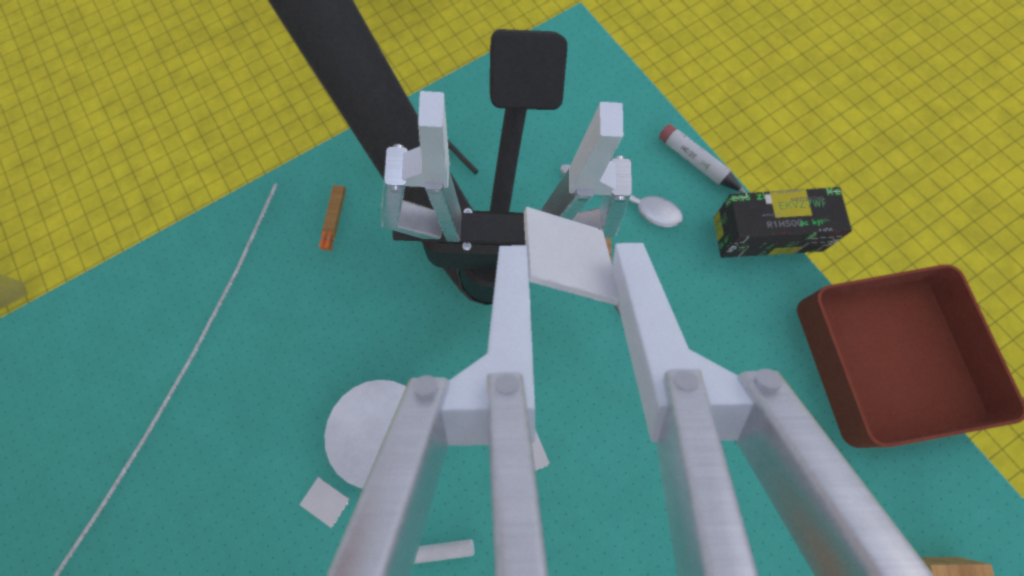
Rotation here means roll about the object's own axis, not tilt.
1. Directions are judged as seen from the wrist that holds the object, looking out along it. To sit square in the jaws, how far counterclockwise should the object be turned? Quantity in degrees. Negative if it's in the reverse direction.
21
